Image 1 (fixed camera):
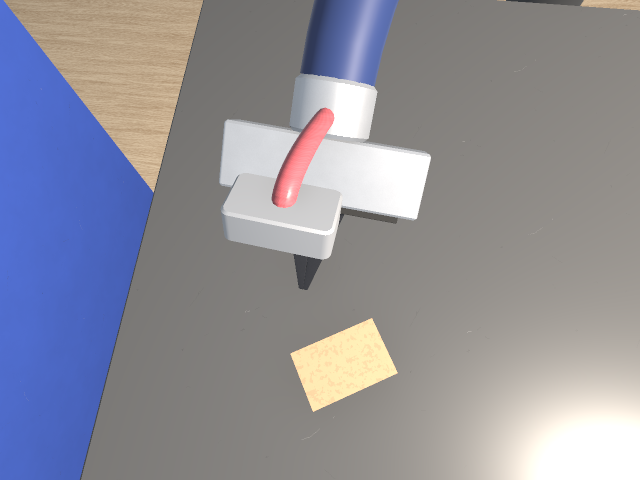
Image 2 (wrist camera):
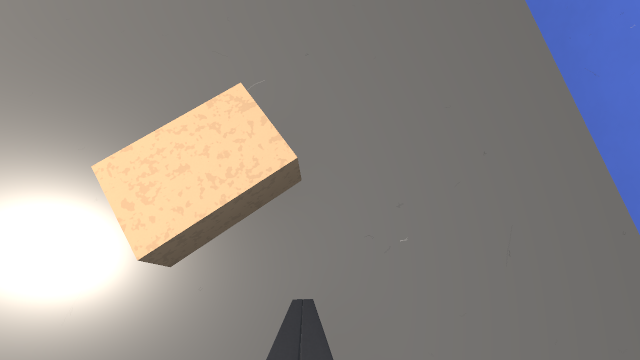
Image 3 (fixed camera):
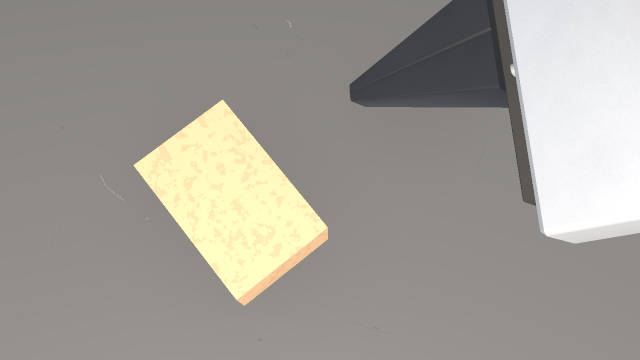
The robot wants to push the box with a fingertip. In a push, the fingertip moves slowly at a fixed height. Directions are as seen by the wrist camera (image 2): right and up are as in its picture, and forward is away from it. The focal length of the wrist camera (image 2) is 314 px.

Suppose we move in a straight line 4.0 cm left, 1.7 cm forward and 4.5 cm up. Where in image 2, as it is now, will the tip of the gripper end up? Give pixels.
(217, 191)

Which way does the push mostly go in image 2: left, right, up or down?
up

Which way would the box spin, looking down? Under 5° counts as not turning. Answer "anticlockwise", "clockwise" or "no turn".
no turn
